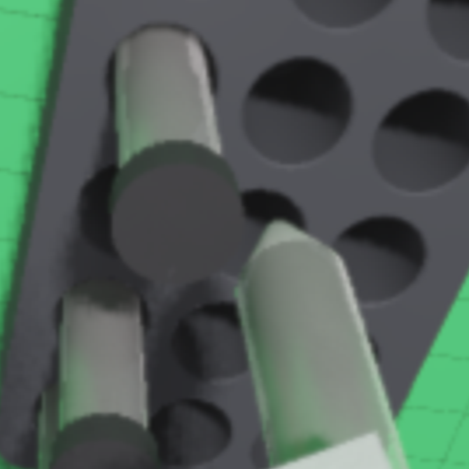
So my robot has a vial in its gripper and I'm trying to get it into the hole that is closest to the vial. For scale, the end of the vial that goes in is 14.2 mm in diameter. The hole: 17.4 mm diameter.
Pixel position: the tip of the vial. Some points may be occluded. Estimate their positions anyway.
(277, 233)
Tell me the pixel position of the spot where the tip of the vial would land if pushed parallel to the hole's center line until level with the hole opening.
(249, 113)
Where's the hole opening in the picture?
(297, 114)
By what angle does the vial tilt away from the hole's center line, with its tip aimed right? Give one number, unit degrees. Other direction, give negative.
-0.6
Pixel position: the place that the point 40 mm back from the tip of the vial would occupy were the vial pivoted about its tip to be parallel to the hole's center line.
(320, 417)
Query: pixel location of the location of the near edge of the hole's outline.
(284, 62)
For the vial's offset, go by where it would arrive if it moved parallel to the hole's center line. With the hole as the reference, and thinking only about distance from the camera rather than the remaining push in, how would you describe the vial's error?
Closer to the camera than the target
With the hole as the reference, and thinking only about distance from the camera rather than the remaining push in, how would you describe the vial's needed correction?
Further from the camera
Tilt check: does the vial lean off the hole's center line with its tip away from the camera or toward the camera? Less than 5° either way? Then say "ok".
ok
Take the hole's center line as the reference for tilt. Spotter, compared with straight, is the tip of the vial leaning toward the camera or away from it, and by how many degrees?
Toward the camera, 3.0°
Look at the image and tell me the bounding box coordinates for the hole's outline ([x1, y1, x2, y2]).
[243, 59, 352, 165]
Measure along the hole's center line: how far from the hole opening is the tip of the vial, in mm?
37.2 mm
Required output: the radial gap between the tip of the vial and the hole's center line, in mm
7.7 mm
